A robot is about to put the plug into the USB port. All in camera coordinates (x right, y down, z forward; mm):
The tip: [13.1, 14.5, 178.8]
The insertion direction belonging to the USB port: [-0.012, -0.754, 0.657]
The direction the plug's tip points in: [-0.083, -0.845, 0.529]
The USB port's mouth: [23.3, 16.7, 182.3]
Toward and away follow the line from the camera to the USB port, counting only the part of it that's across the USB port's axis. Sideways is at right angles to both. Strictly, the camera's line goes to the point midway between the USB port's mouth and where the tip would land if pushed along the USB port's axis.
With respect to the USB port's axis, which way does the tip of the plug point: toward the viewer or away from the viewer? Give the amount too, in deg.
toward, 10 degrees
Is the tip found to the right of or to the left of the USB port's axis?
left
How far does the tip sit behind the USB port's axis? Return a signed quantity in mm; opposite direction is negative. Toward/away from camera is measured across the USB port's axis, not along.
-5.5
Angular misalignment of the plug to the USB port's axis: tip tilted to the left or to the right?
left
